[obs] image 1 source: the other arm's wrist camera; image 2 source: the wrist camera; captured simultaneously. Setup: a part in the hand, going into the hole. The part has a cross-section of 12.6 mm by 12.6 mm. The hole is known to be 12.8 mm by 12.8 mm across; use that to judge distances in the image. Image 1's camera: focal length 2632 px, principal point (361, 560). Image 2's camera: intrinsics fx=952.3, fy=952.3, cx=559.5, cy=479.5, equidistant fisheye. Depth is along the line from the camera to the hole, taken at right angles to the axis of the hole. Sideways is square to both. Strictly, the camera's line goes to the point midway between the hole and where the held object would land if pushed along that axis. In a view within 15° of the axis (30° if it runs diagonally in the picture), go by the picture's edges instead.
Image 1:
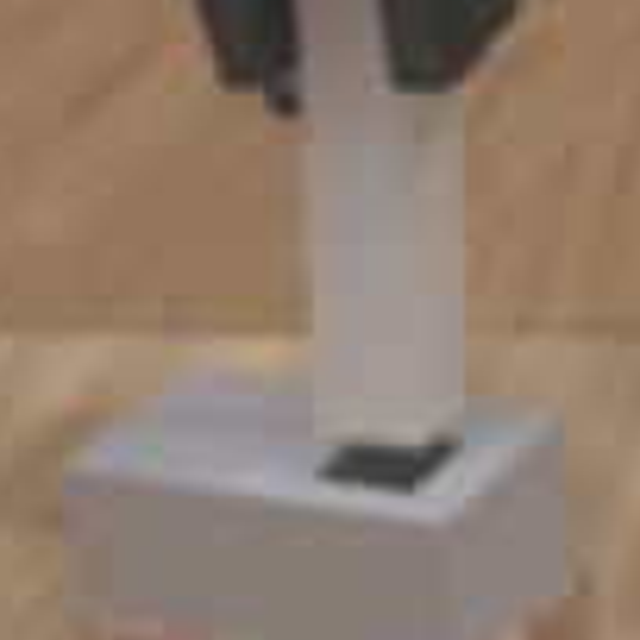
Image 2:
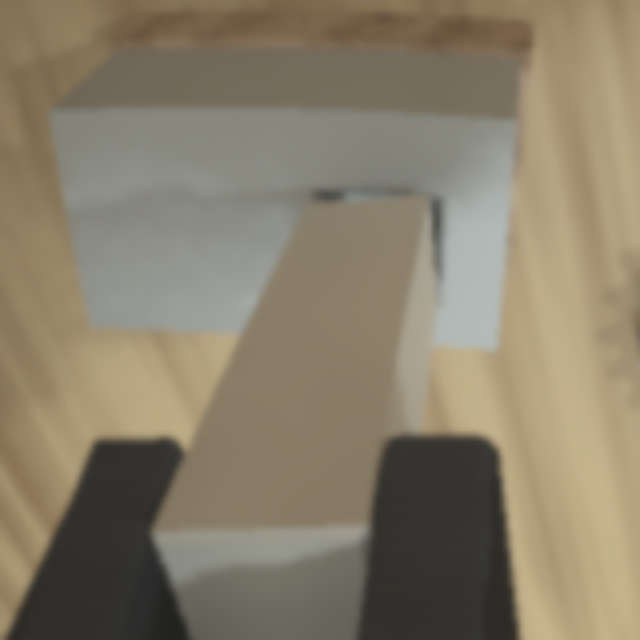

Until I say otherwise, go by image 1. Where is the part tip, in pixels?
(391, 426)
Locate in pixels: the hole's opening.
(387, 459)
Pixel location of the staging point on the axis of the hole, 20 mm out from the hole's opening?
(366, 292)
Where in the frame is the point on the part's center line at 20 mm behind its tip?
(386, 251)
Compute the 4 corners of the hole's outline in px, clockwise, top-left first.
(309, 477), (367, 429), (465, 442), (409, 491)
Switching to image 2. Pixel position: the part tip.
(374, 253)
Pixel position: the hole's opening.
(378, 249)
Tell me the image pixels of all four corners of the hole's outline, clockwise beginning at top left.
(319, 194), (439, 201), (435, 302), (323, 295)
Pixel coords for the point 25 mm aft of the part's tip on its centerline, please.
(338, 374)
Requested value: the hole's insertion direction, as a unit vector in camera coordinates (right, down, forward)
[-0.01, -0.69, 0.72]
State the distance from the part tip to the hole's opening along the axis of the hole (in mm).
3.4
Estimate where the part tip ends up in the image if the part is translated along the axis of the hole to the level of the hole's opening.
(378, 237)
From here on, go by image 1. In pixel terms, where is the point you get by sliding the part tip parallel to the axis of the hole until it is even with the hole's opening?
(394, 454)
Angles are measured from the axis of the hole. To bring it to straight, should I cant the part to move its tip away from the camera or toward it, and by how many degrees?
Tip away from the camera, 5.3°
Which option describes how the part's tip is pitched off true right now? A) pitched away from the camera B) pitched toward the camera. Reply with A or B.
B
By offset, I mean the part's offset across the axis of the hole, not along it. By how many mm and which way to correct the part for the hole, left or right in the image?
0.8 mm left
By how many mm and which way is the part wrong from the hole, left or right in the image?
0.8 mm right
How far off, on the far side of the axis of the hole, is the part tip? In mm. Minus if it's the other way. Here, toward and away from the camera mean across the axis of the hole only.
1.3
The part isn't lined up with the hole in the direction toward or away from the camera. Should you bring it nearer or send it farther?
Nearer
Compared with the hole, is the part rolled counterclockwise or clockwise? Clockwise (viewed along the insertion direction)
counterclockwise
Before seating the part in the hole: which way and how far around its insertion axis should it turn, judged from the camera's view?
clockwise 6.2°
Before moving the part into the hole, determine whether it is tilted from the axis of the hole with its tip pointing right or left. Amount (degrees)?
5.2 degrees left
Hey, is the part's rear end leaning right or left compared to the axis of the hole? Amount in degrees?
5.2 degrees right
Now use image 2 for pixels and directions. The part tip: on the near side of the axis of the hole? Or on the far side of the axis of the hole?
near side
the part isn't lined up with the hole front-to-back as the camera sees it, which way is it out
forward, toward the camera
